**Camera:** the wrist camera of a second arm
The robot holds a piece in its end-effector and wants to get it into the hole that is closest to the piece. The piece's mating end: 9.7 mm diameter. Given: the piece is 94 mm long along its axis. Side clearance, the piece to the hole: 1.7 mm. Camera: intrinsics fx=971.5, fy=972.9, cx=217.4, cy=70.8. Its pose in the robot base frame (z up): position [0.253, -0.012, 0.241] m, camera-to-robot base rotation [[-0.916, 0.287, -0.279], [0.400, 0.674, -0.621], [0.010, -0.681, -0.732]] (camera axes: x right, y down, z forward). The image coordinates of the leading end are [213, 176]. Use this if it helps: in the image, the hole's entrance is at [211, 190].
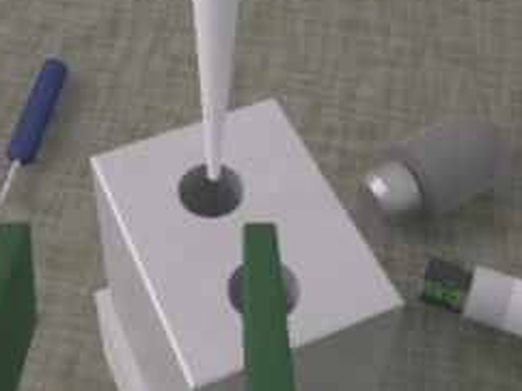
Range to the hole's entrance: 19.0 cm
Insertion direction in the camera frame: [-0.01, 0.68, 0.73]
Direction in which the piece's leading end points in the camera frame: [-0.01, 0.83, 0.56]

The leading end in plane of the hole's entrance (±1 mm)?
No
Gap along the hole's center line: 7.0 mm
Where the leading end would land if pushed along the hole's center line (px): [213, 198]
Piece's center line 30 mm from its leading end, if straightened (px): [214, 66]
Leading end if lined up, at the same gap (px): [211, 168]

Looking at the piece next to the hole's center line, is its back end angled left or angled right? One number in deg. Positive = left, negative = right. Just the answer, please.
-0.1

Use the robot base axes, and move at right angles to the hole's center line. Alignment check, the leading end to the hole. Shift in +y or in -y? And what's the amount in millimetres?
-y, 2.0 mm

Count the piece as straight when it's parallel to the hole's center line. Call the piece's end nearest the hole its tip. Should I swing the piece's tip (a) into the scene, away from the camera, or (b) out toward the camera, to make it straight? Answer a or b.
a

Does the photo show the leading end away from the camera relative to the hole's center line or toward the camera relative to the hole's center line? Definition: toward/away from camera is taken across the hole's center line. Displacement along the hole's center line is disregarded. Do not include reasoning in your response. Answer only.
Toward

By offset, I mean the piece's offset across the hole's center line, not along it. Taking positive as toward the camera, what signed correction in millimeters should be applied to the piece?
-2.0 mm

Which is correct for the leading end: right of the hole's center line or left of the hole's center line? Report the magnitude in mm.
Right, 0.5 mm

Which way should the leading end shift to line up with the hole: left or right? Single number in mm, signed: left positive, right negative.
0.5

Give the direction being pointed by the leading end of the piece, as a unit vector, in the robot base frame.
[0.09, 0.20, -0.97]

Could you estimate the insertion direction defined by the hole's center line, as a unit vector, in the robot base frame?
[0.00, 0.00, -1.00]

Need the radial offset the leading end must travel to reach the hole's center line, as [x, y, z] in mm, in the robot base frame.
[-0.4, -2.0, 0.0]
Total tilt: 12.9°
